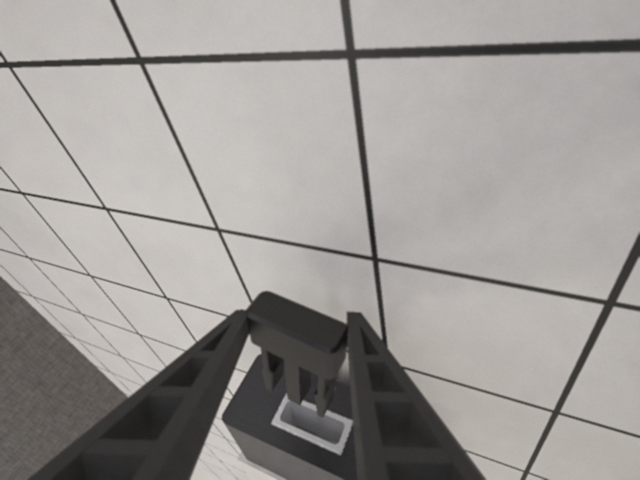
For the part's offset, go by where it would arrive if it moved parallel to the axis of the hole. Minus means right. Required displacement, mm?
-2.0 mm
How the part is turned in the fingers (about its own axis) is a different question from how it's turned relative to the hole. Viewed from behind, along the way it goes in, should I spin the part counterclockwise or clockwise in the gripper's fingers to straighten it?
counterclockwise
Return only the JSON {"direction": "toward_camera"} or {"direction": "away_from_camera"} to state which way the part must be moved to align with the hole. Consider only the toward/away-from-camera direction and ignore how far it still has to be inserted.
{"direction": "away_from_camera"}
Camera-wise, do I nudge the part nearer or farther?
farther
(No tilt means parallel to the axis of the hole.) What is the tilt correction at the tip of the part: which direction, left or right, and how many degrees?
Right, 5°
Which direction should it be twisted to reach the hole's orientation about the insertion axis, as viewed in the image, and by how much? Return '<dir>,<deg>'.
counterclockwise,3
